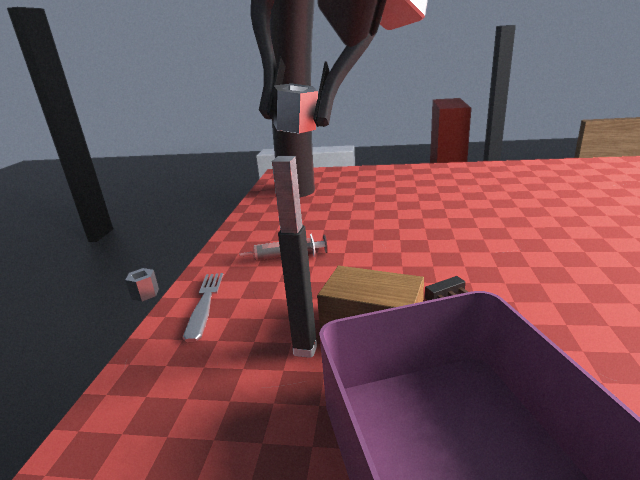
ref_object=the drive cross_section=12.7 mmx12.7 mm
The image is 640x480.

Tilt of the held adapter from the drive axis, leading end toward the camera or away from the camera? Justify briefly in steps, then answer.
If it were straight, the held adapter would be seen about 79° from end-on
It's seen about 74° from end-on
Its rear end leans 79 - 74 = 5° toward the camera, so its leading end points away from the camera
Answer: Away
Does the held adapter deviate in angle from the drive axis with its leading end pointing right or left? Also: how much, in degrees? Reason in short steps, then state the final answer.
Leading end at [294, 126]
20 mm back along its center line: [295, 94]
If it were straight, that would be at [291, 93]
The difference has a component of 4.3 px right
At about 1.63 px/mm, that's 4.3 / 1.63 = 2.6 mm
Its rear end leans asin(2.6 / 20) = 7° that way, so its leading end points left
Answer: Left, 7°
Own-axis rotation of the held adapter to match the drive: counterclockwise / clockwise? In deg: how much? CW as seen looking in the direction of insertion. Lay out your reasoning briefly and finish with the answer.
Across its leading end, its midline runs from [274, 123] to [314, 129]
Matched to the drive, that would run from [274, 124] to [314, 129]
So it's rolled about 2° clockwise
Answer: Counterclockwise, 2°
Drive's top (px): [283, 158]
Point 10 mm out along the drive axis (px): [281, 143]
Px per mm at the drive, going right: 1.5
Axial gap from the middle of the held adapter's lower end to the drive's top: 19.4 mm
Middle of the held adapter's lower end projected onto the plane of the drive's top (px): [297, 156]
